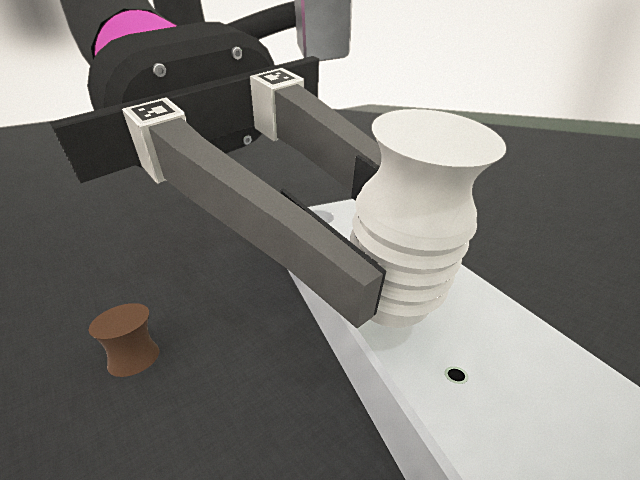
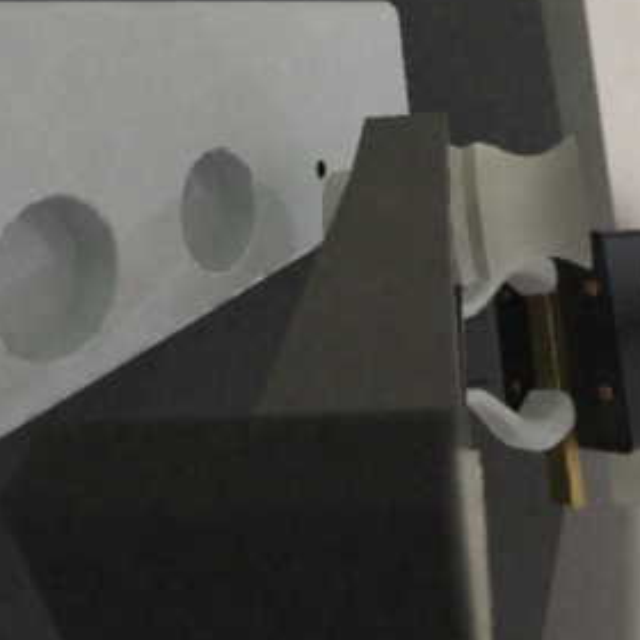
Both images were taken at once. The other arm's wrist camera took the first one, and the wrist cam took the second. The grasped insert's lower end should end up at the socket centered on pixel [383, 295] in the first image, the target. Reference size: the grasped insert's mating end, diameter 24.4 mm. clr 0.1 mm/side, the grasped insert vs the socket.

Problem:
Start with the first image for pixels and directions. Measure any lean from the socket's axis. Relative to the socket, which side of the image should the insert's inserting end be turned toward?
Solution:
Right

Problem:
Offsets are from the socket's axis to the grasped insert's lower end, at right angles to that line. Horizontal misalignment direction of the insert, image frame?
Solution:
right

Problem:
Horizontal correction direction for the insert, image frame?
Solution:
left

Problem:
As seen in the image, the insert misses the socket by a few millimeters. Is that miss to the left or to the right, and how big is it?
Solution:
To the right, 2 mm

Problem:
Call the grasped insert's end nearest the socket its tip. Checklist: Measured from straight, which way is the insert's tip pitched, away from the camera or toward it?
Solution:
The tip is pitched 12° away from the camera.

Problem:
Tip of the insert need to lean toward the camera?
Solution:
Yes

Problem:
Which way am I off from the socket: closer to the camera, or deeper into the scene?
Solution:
Closer to the camera.

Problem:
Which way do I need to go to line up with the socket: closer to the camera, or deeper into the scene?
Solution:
Deeper into the scene.
